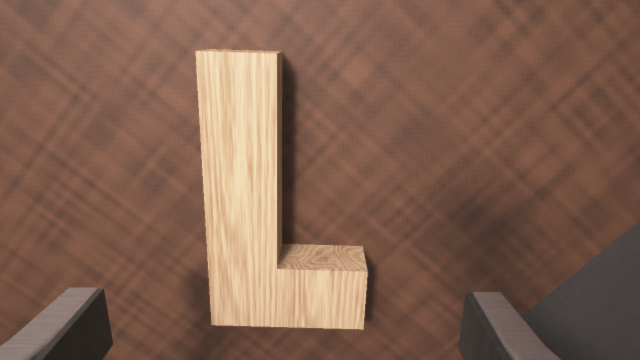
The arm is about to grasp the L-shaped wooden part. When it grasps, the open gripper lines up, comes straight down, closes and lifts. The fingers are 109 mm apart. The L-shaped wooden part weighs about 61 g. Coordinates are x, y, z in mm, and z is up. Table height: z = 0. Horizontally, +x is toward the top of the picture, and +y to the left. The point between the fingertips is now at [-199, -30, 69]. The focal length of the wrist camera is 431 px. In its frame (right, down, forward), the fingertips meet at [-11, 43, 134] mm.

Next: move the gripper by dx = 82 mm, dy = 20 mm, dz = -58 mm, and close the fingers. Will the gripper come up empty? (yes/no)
no

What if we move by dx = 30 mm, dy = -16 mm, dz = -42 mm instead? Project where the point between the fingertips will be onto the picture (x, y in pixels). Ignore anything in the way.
[333, 183]

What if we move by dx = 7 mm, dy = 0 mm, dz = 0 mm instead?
[284, 300]

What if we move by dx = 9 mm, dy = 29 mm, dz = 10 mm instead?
[179, 311]
